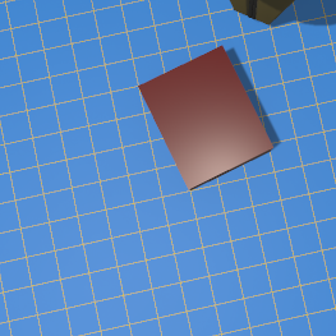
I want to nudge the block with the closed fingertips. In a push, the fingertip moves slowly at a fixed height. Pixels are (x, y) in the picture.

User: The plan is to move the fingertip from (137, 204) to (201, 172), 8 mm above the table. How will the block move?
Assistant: It slides, and turns counterclockwise by about 25° (seen from above).

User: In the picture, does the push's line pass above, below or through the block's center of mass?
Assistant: Below it

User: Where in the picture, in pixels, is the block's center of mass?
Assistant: (206, 120)

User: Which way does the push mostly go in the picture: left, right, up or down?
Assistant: right
